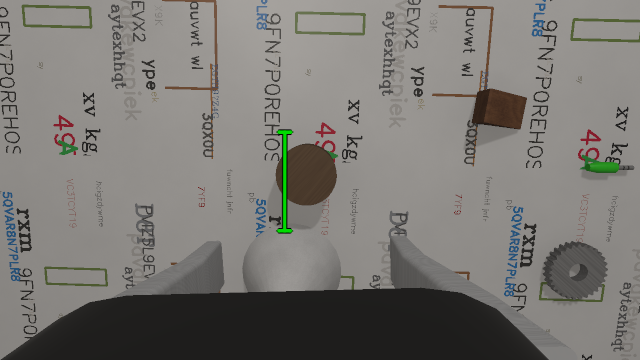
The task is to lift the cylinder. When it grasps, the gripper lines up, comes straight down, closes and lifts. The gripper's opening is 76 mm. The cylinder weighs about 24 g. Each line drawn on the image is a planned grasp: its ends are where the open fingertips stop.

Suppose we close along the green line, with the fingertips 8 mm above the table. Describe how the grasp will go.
A finger hits the plastic cone on the way in.
